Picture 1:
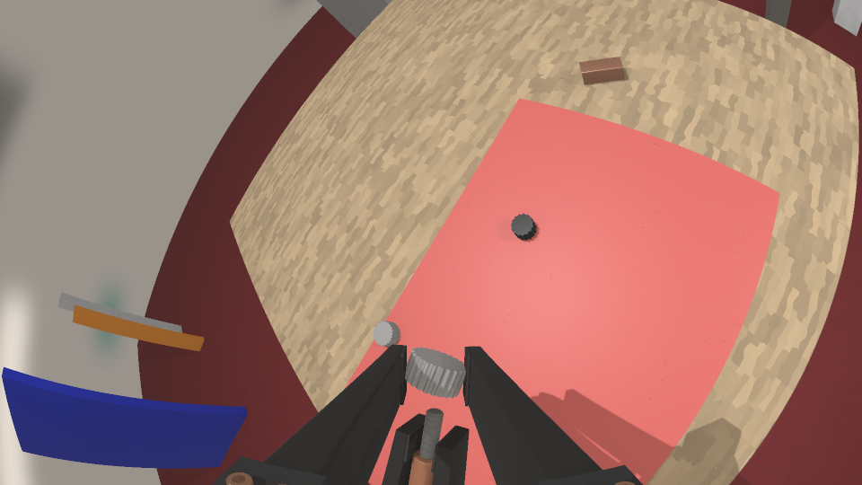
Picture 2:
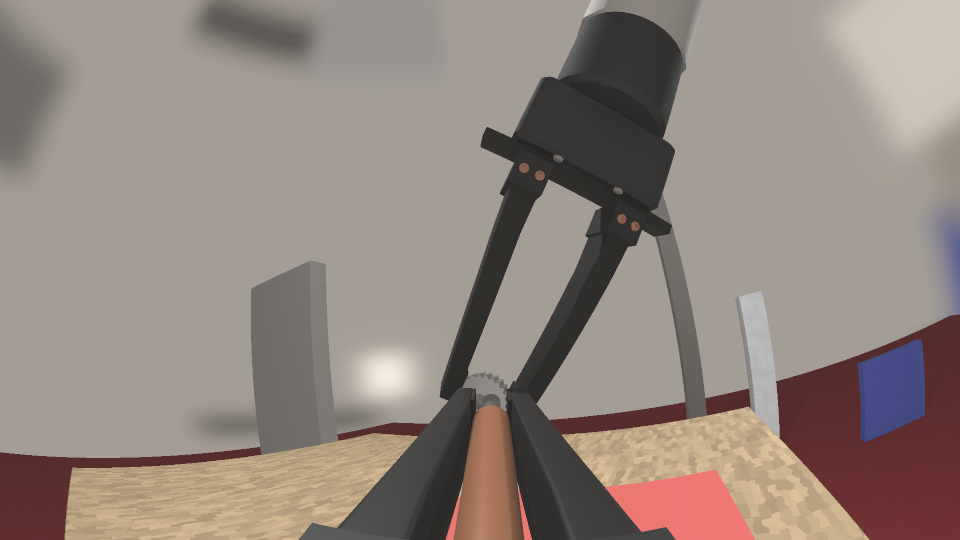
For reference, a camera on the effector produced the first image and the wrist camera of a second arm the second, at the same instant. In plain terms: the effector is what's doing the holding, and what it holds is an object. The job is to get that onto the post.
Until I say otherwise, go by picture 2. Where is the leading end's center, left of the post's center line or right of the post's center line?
Left
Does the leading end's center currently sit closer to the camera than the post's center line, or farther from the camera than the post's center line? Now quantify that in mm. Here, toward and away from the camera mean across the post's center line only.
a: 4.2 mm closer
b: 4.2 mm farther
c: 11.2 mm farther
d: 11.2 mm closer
b
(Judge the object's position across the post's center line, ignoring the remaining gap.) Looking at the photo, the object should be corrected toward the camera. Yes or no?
Yes
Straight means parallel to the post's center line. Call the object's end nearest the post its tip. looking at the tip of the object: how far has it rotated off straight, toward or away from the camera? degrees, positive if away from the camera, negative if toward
-5°
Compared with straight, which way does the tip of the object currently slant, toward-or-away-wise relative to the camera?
Toward the camera
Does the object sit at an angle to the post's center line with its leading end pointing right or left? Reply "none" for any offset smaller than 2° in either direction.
Left
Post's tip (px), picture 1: (435, 411)
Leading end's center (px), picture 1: (430, 383)
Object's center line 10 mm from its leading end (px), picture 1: (438, 365)
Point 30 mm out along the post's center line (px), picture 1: (444, 351)
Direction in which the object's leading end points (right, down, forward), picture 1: [-0.34, 0.94, -0.06]
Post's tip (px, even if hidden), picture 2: (491, 401)
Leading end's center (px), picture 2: (479, 402)
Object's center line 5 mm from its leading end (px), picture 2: (481, 400)
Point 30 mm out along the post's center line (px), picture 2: (491, 385)
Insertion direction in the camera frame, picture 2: [-0.03, -0.06, -1.00]
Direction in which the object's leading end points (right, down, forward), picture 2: [-0.21, -0.15, -0.96]
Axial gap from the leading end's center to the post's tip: 11.2 mm
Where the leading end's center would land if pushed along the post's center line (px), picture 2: (478, 409)
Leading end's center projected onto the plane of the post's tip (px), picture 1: (427, 404)
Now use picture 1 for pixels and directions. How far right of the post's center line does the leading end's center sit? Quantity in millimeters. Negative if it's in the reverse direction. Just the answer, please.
-4.0
